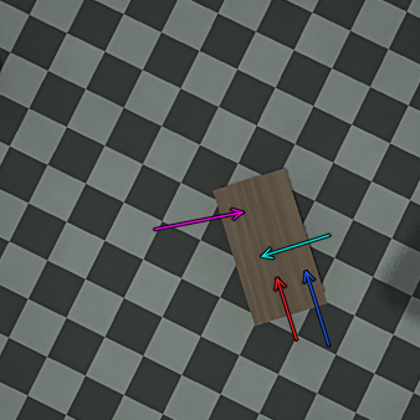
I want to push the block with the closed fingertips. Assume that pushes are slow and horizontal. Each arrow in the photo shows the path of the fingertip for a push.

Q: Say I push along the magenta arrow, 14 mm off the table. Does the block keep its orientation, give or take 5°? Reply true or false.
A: false
